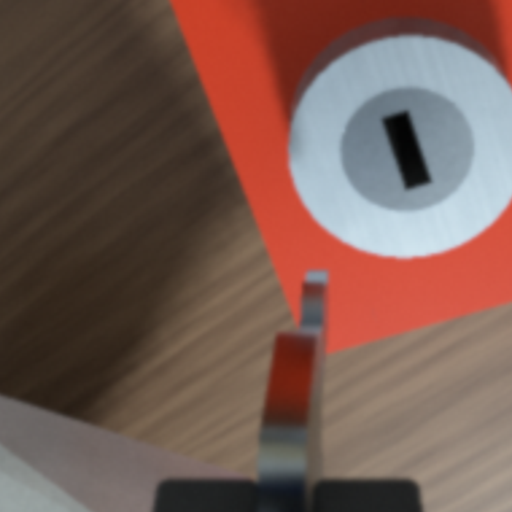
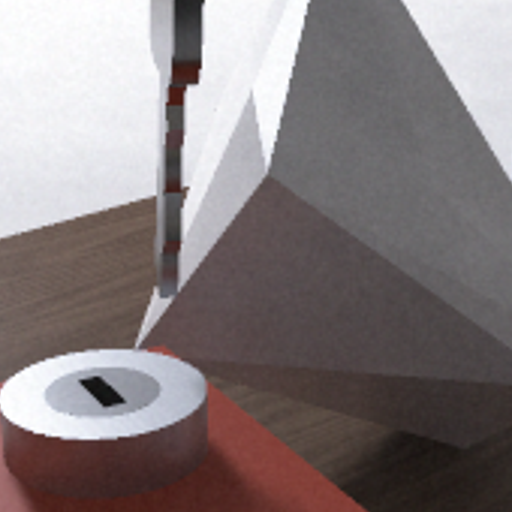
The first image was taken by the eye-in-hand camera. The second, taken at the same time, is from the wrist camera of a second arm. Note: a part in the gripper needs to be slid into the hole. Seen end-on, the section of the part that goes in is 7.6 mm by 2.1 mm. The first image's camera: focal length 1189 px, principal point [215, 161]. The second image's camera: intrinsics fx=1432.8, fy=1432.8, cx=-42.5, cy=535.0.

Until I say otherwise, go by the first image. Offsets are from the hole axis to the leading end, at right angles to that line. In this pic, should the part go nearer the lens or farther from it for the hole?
Nearer
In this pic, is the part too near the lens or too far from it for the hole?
Too far
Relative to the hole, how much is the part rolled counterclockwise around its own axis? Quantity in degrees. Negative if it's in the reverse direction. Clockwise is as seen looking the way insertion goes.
-17
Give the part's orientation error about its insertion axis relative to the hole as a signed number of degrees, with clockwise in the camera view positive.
17°
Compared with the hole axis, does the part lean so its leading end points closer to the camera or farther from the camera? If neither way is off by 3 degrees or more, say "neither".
neither
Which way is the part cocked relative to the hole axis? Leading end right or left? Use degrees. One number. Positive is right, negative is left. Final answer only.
3
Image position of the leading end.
[318, 280]
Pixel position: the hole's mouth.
[406, 150]
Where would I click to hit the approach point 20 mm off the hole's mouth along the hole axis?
[423, 232]
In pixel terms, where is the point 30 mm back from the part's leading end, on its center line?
[299, 447]
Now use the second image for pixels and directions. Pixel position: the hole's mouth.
[101, 391]
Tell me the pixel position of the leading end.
[167, 293]
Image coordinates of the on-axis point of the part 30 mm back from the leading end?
[174, 37]
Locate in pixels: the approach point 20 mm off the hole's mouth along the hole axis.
[92, 226]
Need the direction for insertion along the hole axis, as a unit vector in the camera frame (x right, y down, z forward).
[0.10, 0.86, 0.50]
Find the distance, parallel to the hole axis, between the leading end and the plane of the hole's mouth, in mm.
6.9 mm
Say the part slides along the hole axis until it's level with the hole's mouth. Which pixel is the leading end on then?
[169, 346]
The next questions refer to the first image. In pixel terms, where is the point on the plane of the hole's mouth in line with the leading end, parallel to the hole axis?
[318, 250]
